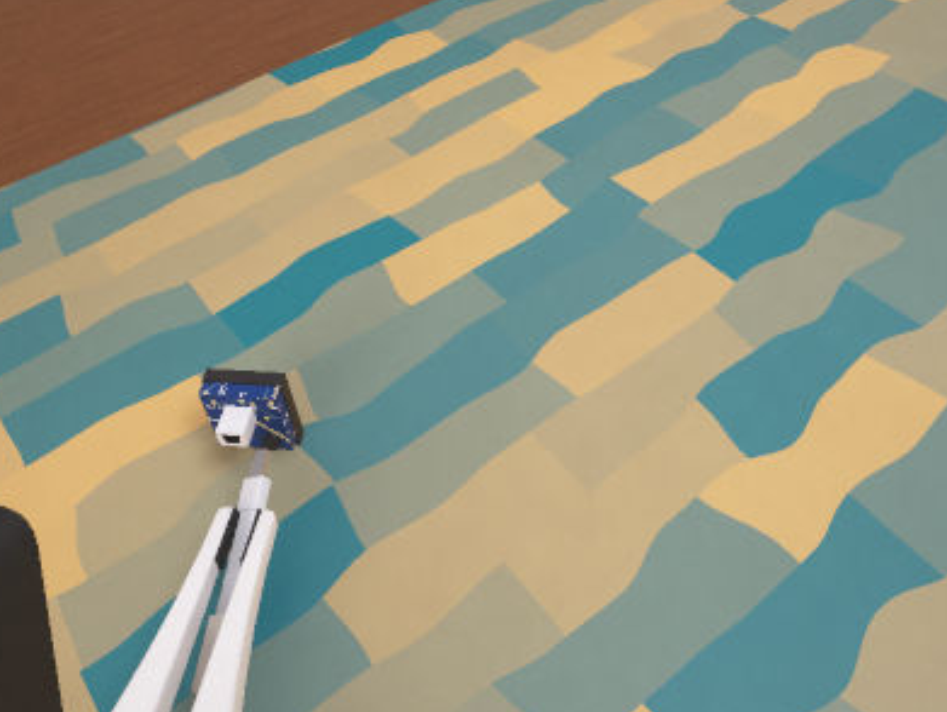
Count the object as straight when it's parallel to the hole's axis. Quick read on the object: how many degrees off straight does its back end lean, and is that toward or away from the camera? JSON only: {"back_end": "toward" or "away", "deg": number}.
{"back_end": "away", "deg": 10}

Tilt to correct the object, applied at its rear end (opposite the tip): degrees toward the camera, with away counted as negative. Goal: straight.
10°

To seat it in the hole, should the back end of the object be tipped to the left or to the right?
left

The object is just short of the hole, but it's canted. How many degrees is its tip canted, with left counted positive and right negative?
+5°

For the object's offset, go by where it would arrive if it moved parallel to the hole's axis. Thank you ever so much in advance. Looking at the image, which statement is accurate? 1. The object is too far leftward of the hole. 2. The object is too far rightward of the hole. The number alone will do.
2

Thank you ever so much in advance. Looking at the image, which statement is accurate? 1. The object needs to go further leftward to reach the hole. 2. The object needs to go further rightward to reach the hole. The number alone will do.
1

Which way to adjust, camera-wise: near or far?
Far.

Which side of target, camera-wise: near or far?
Near.
